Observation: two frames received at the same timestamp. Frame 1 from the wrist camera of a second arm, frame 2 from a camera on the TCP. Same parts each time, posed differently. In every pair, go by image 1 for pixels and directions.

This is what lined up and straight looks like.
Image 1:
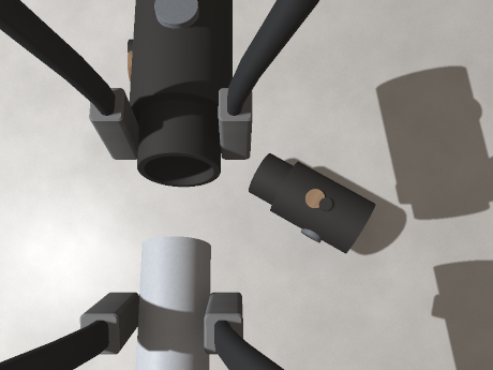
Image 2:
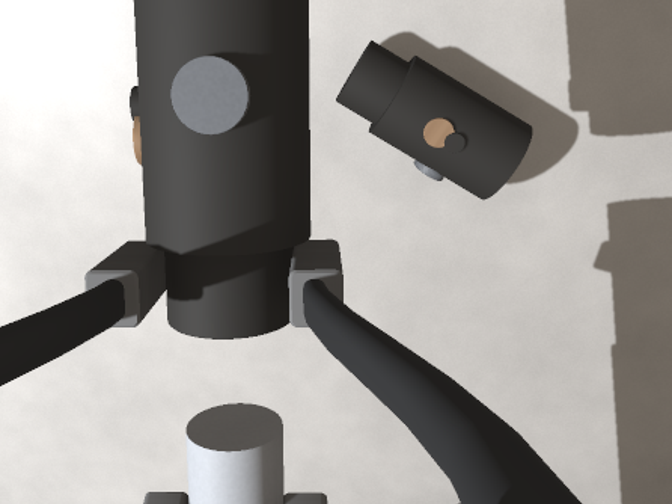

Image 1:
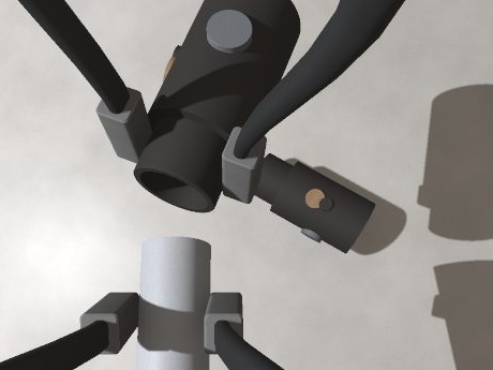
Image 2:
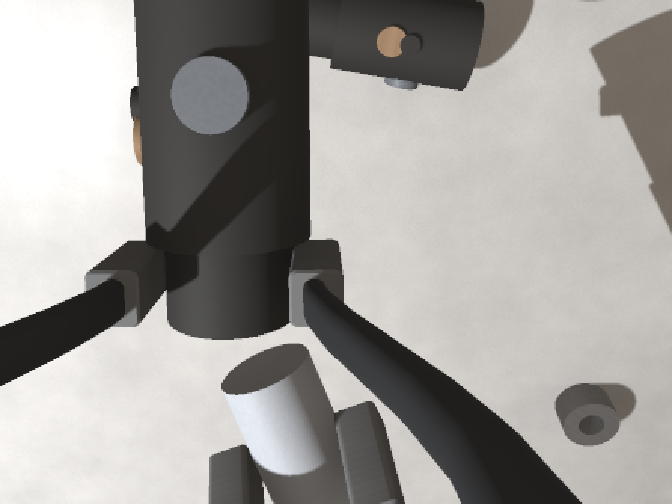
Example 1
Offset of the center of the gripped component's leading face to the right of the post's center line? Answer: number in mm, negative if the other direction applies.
-1.5
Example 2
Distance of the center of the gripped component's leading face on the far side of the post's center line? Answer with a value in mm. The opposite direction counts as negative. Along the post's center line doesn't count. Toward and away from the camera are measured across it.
-5.6
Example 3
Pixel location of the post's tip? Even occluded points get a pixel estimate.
[176, 245]
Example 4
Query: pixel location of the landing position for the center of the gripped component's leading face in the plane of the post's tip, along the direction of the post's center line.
[172, 240]
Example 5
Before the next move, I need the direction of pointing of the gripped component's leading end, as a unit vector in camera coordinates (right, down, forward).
[-0.36, 0.90, -0.25]
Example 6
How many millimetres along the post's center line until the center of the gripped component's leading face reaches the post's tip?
15.5 mm

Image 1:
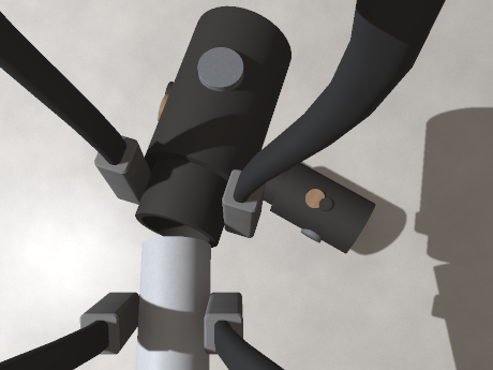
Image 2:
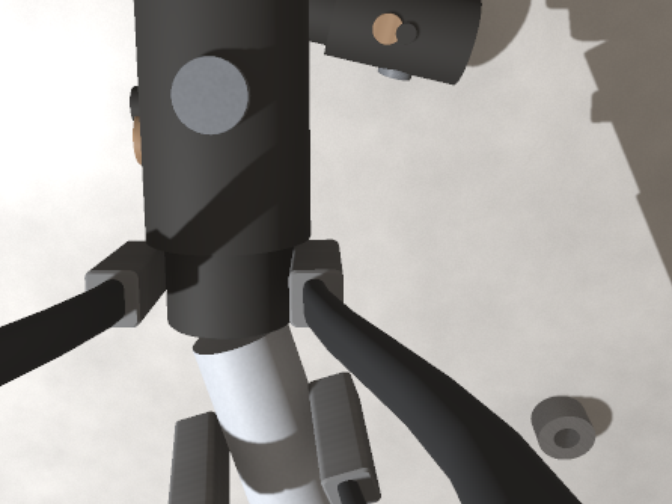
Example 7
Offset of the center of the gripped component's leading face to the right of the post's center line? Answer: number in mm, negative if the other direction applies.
-0.3
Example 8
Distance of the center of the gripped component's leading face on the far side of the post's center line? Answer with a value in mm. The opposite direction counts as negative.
-1.8
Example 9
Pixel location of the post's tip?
[176, 245]
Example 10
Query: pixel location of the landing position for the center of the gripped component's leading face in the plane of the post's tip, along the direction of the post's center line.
[175, 244]
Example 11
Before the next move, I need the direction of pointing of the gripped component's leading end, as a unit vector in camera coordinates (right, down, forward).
[-0.30, 0.93, -0.23]
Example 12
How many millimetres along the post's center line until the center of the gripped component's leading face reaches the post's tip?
4.1 mm
